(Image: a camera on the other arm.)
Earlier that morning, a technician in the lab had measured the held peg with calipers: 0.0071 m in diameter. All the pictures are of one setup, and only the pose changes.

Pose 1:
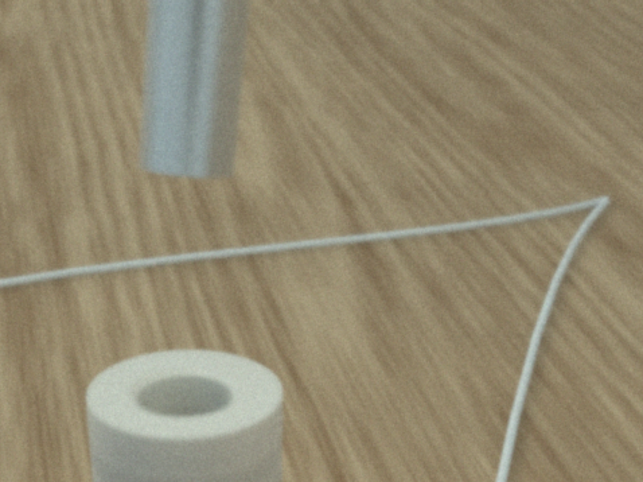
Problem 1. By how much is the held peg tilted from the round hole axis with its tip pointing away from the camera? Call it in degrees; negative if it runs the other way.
-9
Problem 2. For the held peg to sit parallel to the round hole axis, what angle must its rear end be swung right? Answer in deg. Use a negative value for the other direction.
-6
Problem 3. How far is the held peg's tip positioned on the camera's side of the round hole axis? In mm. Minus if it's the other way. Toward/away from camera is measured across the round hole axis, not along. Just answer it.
4

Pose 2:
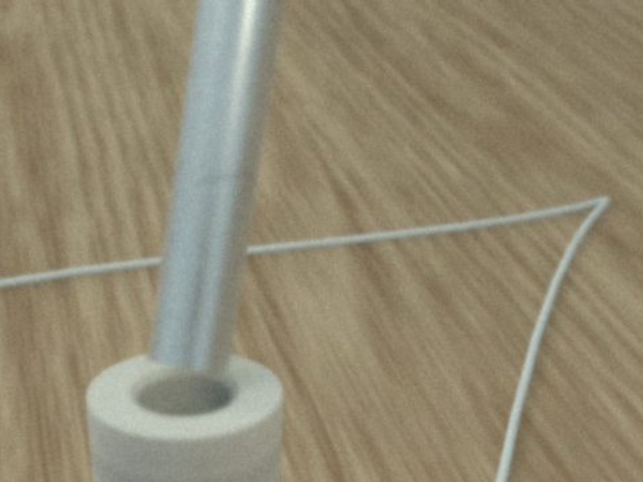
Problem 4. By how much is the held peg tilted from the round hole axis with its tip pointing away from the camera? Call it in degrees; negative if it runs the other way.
-22
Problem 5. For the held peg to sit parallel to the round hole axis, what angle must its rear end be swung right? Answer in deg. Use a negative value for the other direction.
-10
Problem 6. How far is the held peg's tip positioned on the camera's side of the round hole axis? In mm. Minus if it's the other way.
-2

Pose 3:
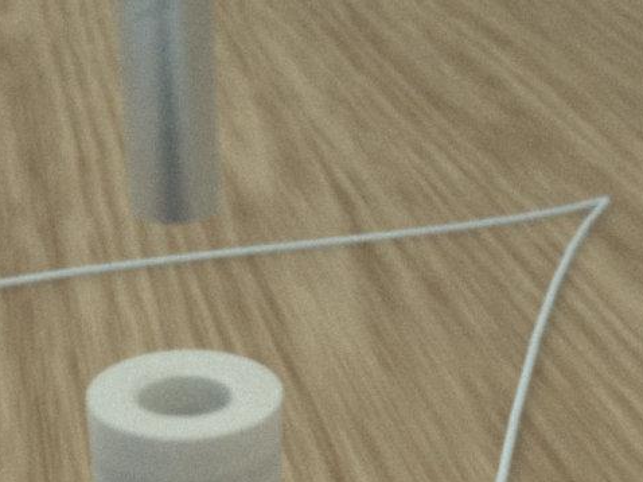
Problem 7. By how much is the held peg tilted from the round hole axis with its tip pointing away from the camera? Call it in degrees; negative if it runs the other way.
4
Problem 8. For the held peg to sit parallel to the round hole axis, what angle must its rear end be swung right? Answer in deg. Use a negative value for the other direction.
2
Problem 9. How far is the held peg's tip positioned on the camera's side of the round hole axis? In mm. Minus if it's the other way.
0

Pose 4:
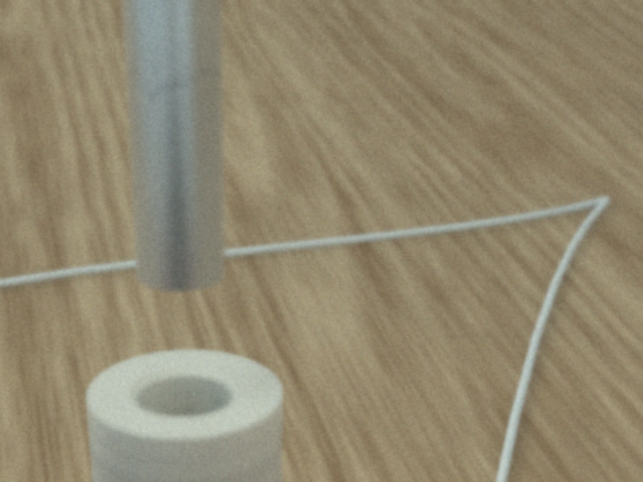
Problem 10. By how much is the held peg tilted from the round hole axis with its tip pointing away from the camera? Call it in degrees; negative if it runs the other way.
0
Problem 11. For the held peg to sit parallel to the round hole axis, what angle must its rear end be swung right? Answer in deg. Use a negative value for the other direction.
0
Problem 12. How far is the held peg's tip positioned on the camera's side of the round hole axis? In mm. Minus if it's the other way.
0

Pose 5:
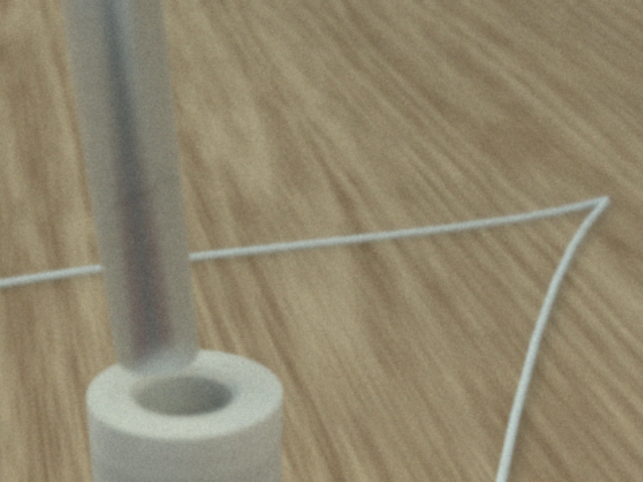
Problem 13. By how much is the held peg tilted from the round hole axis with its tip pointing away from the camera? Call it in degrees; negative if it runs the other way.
7
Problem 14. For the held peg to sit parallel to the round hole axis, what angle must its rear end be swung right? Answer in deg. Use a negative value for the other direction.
4
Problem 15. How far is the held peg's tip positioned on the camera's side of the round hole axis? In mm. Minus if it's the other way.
-1

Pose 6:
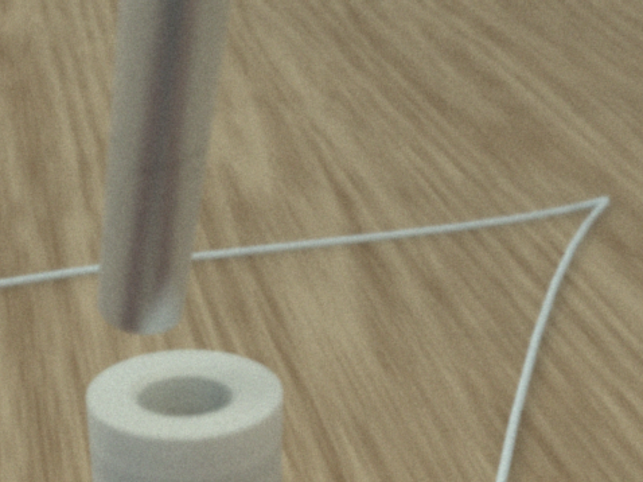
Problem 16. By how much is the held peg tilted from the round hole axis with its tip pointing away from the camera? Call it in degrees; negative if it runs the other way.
19
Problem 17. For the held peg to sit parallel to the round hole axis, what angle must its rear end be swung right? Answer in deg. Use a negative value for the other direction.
-7
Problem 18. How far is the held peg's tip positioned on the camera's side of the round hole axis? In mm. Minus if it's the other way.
0

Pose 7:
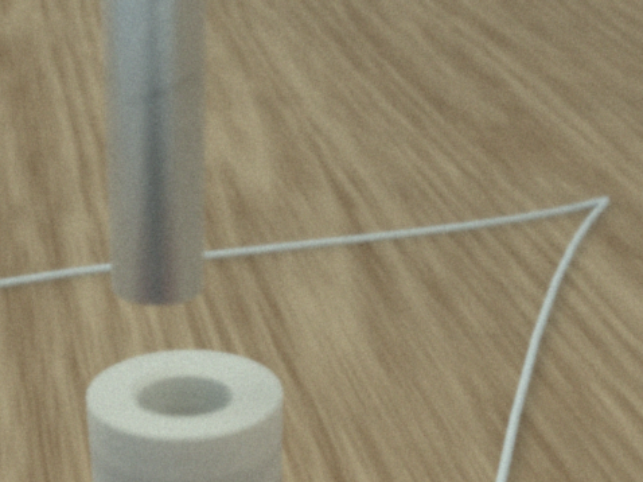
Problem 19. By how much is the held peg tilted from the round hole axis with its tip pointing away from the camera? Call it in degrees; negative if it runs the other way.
3
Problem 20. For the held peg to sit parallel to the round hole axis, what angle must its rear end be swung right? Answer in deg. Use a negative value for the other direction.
-2
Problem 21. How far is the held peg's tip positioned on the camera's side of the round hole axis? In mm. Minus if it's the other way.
4

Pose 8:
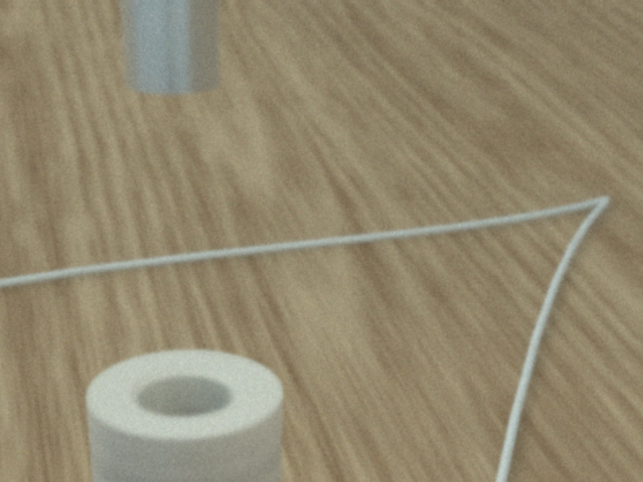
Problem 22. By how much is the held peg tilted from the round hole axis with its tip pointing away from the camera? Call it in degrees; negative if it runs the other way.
0
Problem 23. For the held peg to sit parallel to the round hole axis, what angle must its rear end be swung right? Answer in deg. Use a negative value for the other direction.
0
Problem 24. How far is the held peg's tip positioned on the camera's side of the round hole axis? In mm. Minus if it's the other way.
0
